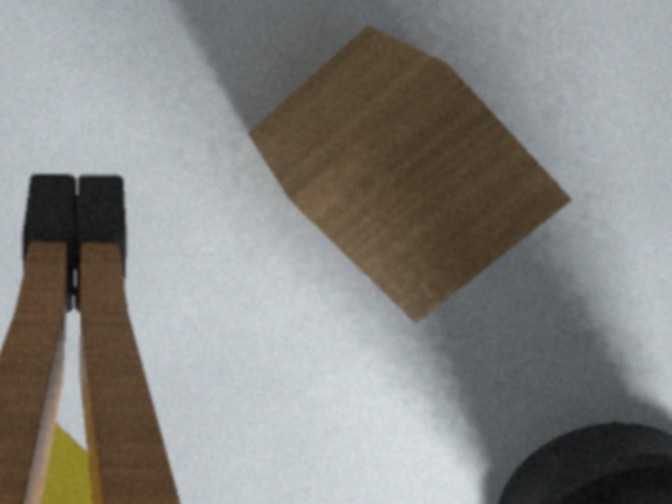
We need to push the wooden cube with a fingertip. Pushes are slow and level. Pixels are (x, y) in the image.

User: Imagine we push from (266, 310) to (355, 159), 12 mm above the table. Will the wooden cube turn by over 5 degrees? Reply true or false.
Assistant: false
